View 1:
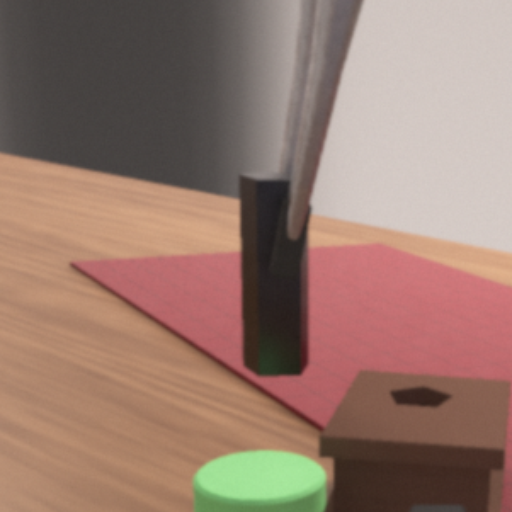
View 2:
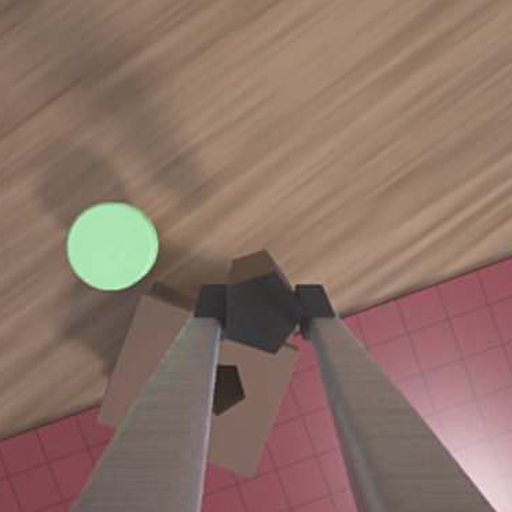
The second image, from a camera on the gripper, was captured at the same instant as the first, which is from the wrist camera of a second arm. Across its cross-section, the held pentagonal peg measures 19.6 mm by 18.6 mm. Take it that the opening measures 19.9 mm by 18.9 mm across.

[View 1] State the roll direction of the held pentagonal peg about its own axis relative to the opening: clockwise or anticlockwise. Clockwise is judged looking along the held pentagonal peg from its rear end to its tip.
anticlockwise
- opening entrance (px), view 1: (419, 396)
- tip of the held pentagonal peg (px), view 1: (277, 367)
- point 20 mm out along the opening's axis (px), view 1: (422, 333)
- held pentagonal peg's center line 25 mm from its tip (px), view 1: (276, 286)
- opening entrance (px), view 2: (218, 387)
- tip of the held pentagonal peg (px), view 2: (256, 277)
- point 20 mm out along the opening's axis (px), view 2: (215, 410)
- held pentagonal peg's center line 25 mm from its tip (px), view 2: (258, 289)
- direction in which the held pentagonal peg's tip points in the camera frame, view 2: [0.00, -0.03, 1.00]
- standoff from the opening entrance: 6 mm
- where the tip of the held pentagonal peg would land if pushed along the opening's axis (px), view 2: (256, 274)
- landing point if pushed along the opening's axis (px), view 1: (277, 388)
